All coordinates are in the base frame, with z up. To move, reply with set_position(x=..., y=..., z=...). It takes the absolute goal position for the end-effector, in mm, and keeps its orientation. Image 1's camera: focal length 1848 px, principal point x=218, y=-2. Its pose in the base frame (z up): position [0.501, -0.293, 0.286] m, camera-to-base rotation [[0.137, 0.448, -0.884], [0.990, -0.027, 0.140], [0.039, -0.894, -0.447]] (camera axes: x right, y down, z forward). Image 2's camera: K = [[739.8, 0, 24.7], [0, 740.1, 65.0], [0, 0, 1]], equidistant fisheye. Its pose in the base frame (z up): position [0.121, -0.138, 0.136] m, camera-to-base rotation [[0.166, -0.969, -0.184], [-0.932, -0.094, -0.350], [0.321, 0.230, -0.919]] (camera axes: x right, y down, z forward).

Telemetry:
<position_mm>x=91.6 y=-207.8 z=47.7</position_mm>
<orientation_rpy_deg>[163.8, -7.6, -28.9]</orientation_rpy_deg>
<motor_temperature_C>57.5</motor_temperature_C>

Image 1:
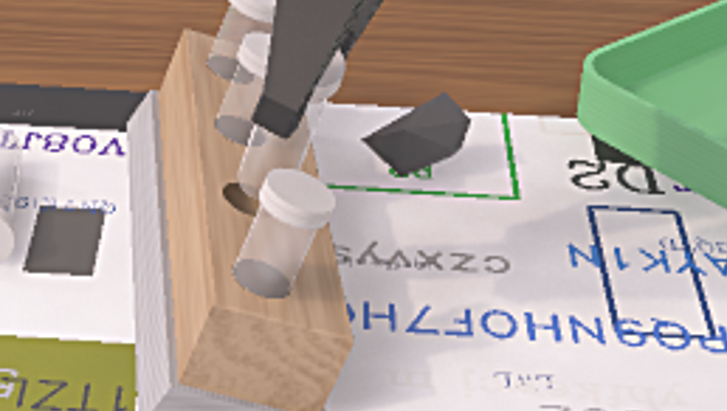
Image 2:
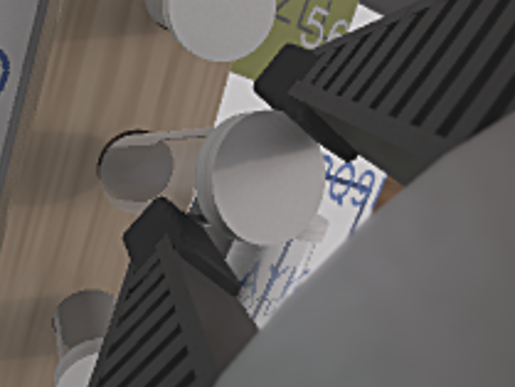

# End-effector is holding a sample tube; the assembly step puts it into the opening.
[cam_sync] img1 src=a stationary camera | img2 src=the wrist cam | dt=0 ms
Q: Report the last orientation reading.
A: [163.8, -7.6, -28.9]
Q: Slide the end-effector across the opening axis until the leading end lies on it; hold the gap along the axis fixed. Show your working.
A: Now at x=91.6 y=-207.8 z=47.7
Move by x=-0.6 y=-1.5 z=0.5
x: 91.6 - 0.6 = 91.0
y: -207.8 - 1.5 = -209.3
z: 47.7 + 0.5 = 48.2
So: set_position(x=91.0, y=-209.3, z=48.2)
